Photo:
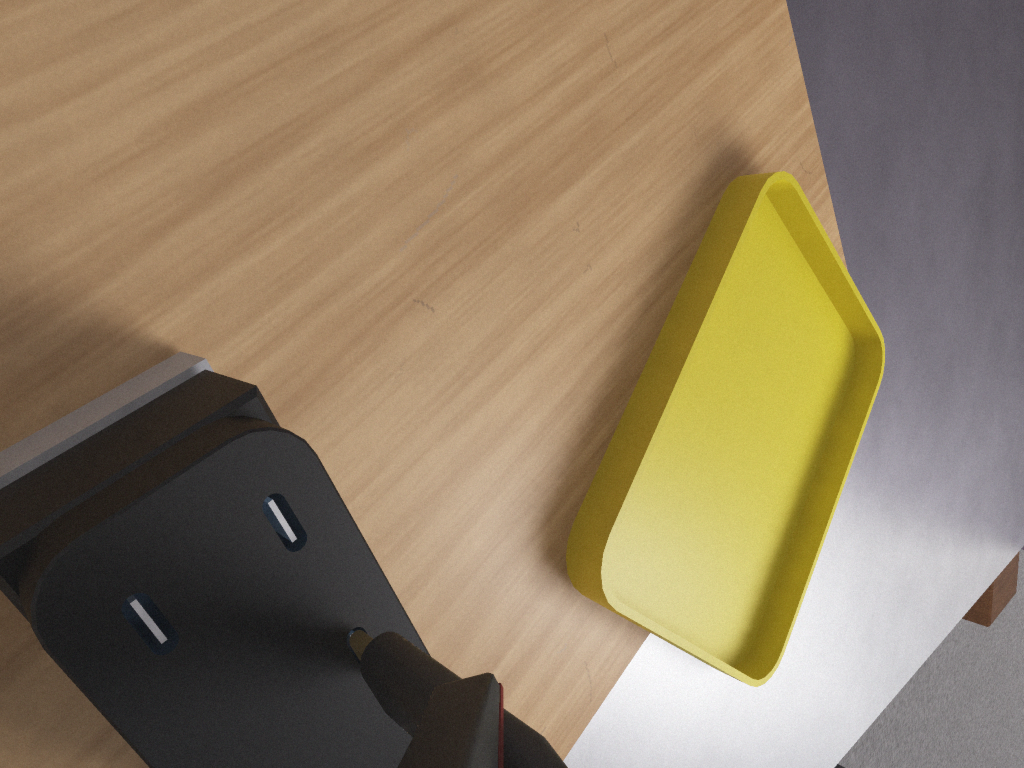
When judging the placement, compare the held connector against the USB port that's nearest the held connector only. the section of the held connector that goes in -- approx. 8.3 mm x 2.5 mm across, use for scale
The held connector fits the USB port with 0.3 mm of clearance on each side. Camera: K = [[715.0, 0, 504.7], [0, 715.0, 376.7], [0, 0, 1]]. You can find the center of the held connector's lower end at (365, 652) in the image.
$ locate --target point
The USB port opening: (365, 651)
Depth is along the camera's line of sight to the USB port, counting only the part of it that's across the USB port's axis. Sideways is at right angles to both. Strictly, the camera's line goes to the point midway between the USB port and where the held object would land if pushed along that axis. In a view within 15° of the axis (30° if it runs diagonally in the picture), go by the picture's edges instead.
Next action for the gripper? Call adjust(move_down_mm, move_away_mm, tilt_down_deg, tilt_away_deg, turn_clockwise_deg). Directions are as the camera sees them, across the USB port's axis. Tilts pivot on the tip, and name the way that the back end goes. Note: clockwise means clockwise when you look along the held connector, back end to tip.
adjust(0.0, 0.1, 0, 0, 0)
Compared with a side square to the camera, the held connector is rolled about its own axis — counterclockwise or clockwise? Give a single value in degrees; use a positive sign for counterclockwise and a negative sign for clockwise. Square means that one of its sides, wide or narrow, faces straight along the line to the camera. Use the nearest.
-14
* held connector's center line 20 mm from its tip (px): (449, 719)
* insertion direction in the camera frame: [-0.65, -0.11, 0.75]
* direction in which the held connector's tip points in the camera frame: [-0.65, -0.11, 0.75]
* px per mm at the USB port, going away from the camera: 5.4
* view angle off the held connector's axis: 40°
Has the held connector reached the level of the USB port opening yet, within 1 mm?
yes
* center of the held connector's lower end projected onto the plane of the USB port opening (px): (364, 651)
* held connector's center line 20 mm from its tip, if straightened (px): (449, 719)
